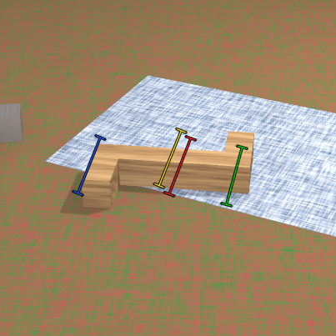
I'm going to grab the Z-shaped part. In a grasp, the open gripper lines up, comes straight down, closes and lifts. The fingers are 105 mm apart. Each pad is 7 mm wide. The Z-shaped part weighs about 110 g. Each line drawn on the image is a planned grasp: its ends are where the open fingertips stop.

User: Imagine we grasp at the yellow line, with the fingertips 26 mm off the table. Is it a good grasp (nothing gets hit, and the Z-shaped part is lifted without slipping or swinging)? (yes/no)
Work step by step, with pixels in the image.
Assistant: Open fingertips: (159, 185) and (181, 130)
Way in: clear.
The fingers overlap it by 4 mm from their tips.
Width at the pads: 25 mm
Once gripped, the pads press on it head-on.
Weight: about 110 g
Center of mass: (172, 168), 2 mm horizontally from the middle of where it's gripped
The pads can hold that.
Answer: yes
